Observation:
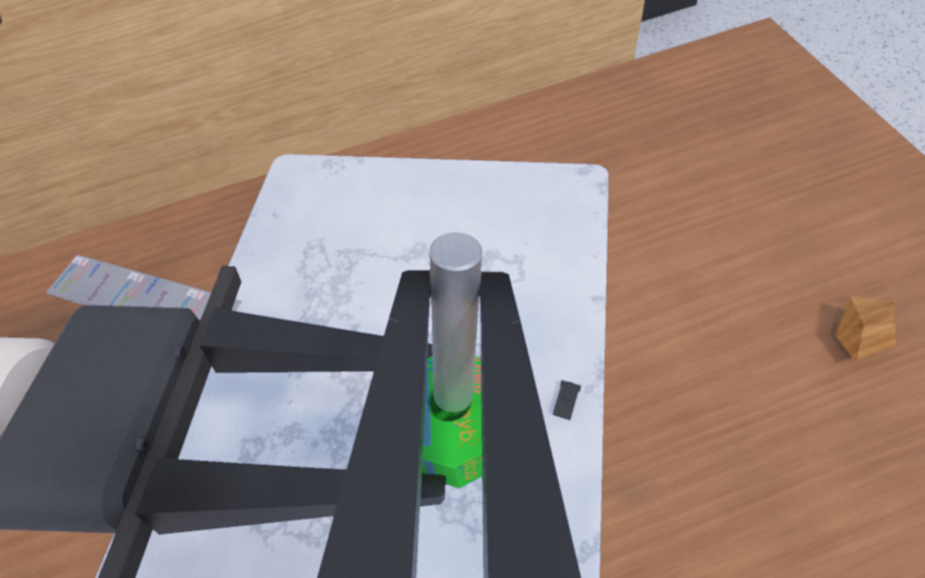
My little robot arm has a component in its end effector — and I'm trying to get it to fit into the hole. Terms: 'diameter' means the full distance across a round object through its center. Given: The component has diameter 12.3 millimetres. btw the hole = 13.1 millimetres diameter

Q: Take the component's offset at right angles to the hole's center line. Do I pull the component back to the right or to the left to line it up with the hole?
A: left

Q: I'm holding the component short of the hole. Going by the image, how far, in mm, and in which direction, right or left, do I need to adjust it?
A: 1.6 mm, left

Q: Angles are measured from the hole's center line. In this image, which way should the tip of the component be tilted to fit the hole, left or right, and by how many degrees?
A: Right, 7.2 degrees

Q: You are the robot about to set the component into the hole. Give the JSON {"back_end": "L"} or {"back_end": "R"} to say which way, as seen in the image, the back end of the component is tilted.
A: {"back_end": "R"}
